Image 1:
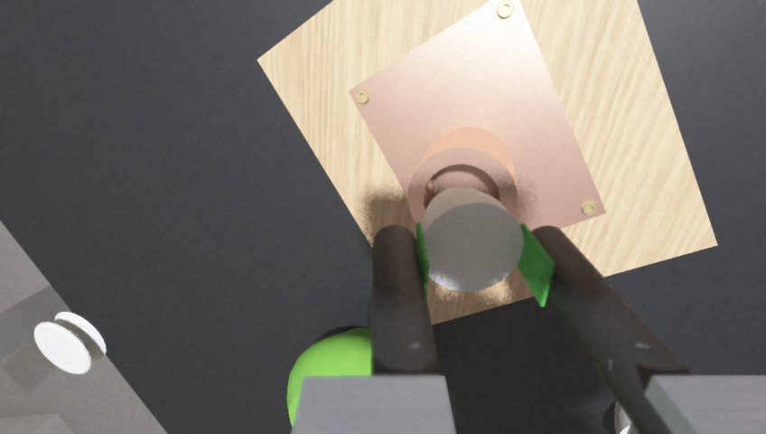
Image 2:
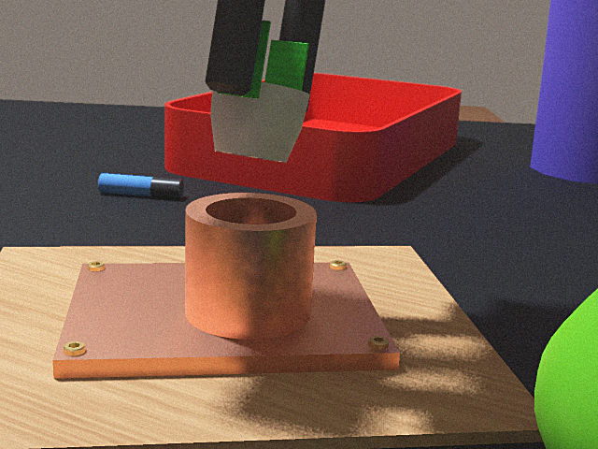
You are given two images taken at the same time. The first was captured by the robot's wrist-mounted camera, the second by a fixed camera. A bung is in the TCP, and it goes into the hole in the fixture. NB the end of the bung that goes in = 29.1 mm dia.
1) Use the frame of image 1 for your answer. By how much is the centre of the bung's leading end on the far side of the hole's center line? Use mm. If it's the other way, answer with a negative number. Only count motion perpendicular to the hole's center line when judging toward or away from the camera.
-1.0

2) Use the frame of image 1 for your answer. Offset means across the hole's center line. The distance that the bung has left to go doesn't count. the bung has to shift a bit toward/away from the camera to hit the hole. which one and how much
away, 1.0 mm

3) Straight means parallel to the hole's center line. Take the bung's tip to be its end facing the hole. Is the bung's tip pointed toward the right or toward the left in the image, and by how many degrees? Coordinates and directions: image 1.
Toward the left, 16°
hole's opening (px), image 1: (460, 200)
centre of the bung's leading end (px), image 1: (457, 216)
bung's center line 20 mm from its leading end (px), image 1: (470, 246)
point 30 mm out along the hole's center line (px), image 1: (453, 235)
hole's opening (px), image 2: (251, 210)
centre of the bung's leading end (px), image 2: (250, 156)
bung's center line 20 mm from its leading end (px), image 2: (260, 94)
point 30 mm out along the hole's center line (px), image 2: (254, 118)
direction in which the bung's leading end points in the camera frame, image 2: [-0.16, 0.99, 0.06]
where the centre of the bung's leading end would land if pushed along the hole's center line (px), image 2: (248, 209)
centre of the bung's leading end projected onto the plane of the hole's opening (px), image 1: (461, 198)
